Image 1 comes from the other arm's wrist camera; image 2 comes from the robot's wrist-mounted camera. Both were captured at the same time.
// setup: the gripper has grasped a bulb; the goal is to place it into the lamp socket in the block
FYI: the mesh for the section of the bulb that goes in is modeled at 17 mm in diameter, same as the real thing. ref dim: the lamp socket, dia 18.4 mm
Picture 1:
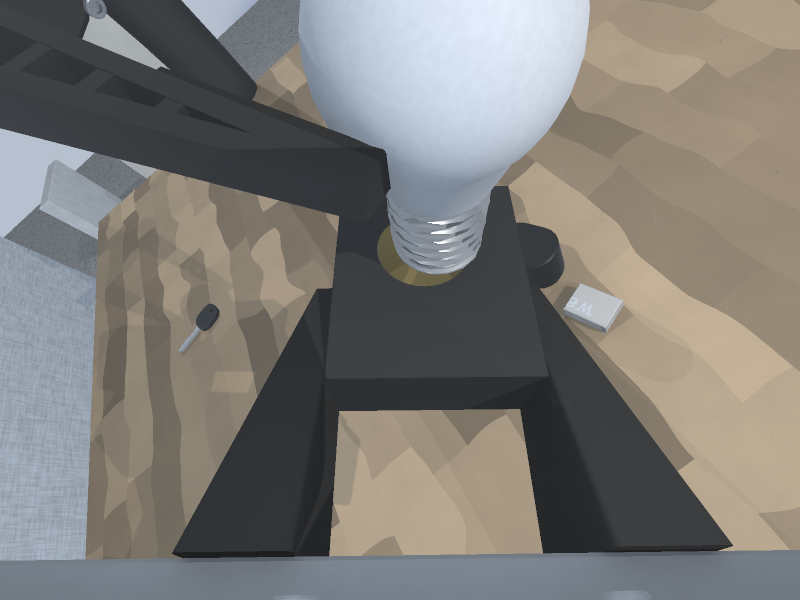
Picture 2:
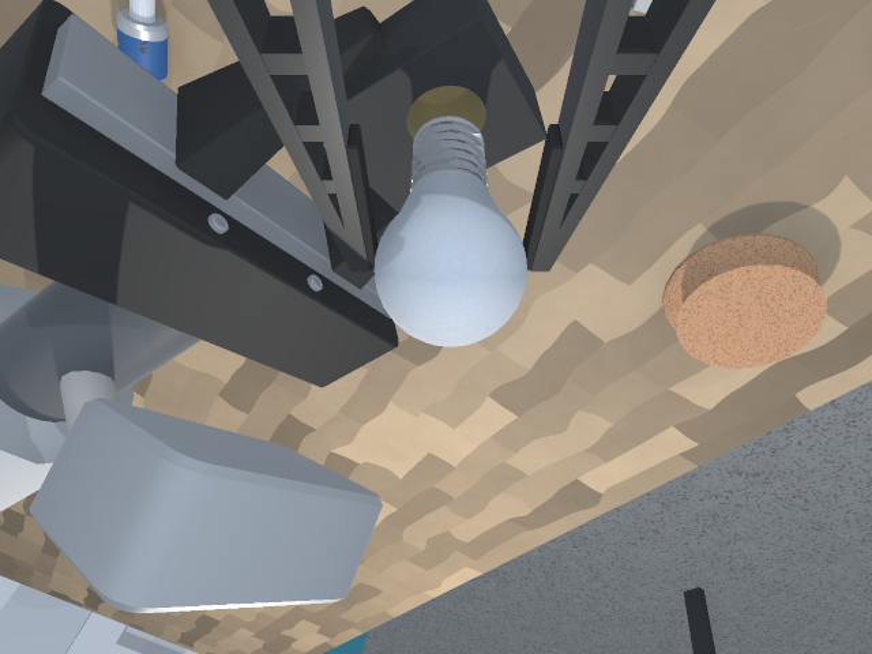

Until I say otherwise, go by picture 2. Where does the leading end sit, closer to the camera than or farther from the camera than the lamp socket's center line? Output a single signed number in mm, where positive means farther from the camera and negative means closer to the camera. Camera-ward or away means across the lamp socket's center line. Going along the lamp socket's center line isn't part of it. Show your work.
Picture 2: leading end at (448, 143), lamp socket at (446, 120)
Picture 1: leading end at (436, 238), lamp socket at (422, 248)
Let g be the gap along the axis, d the offset away from picture 2's camera, and s the offset to the right in picture 2
s ≈ -0.4 mm
In picture 2 it looks 5.1 mm out along the axis: 0.66 g + 0.75 d = 5.1
In picture 1 it looks 2.5 mm across the axis (right is positive): 0.95 d + 0.3 s = 2.5
Solving: g = 4.6 mm, d = 2.8 mm
So: 2.8
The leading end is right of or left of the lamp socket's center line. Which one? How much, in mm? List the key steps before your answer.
Leading end at (448, 143), lamp socket at (446, 120)
Gap along the axis ≈ 4.6 mm
Pushed straight in, it lands at (446, 129)
Its miss has a component of 1.8 px left
Scale that way ≈ 4.29 px/mm
Offset = 1.8 / 4.29 = 0.4 mm
So: Left, 0.4 mm
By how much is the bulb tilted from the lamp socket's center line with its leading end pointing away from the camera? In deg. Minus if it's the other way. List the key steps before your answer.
If it were straight, the bulb would be seen about 44° from end-on
It's seen about 42° from end-on
Its tail end leans 44 - 42 = 2° closer to the camera, so its leading end points farther from the camera
So: 2
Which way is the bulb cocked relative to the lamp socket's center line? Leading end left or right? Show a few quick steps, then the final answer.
Leading end at (448, 143)
50 mm back along its center line: (451, 332)
If it were straight, that would be at (478, 333)
The difference has a component of 26.7 px left
At about 5.33 px/mm, that's 26.7 / 5.33 = 5.0 mm
Its tail end leans asin(5.0 / 50) = 6° that way, so its leading end points right
So: Right
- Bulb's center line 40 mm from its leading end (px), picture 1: (439, 7)
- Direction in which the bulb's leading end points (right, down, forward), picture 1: [0.07, 0.46, 0.89]
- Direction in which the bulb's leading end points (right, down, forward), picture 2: [0.00, -0.87, 0.49]
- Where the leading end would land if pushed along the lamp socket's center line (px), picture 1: (435, 253)
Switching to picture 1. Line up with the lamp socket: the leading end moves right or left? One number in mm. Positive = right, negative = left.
-2.5
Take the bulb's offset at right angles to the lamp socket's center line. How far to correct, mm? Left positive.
2.5 mm
